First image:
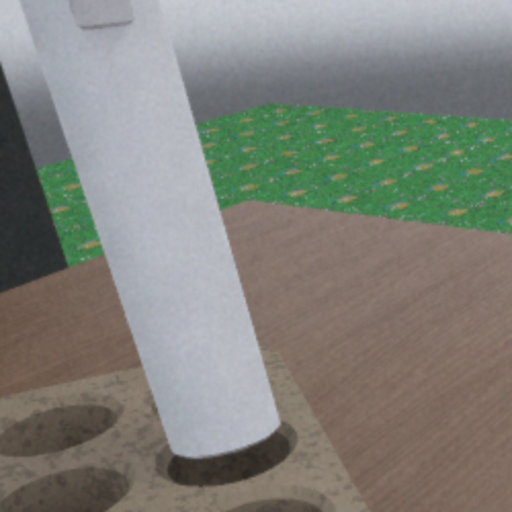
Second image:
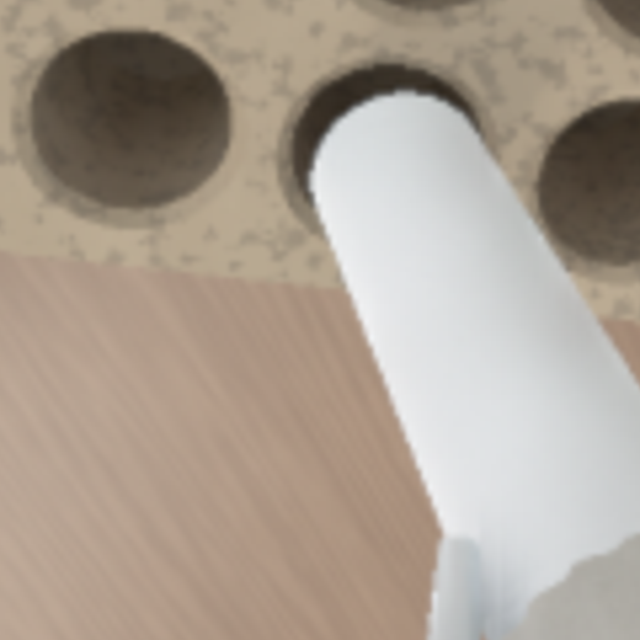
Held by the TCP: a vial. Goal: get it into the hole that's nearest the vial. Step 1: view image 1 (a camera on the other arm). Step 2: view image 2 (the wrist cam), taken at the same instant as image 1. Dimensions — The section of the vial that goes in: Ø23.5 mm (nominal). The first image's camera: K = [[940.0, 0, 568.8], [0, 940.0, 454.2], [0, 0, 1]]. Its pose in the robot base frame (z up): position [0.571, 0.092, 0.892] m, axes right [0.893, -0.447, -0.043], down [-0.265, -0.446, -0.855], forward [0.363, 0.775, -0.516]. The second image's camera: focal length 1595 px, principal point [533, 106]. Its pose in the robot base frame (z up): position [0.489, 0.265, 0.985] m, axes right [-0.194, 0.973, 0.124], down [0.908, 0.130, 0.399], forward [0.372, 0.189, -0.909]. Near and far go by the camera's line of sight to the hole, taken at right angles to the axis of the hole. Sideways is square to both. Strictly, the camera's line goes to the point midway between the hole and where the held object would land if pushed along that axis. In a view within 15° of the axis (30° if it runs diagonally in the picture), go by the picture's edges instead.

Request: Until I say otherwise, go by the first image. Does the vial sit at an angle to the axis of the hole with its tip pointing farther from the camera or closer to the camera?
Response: closer
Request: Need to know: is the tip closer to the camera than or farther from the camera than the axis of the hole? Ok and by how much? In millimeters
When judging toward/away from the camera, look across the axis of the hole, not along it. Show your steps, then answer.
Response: The first image: tip at [227, 438], hole at [227, 449]
The second image: tip at [397, 171], hole at [388, 159]
Let g be the gap along the axis, d the offset away from the first image's camera, and s the offset to the right in the first image
s ≈ 0.6 mm
In the first image it looks 2.3 mm out along the axis: 0.88 g + 0.47 d = 2.3
In the second image it looks 1.0 mm across the axis (right is positive): 0.96 d - 0.29 s = 1.0
Solving: g = 2.0 mm, d = 1.2 mm
So: 1.2 mm farther
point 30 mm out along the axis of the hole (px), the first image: [193, 323]
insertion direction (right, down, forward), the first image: [0.04, 0.86, 0.52]
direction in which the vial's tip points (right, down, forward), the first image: [0.14, 0.91, 0.39]
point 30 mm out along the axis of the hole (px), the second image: [399, 268]
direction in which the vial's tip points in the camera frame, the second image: [-0.29, -0.39, 0.87]
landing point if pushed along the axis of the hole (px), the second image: [396, 165]
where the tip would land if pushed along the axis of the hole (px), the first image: [229, 446]
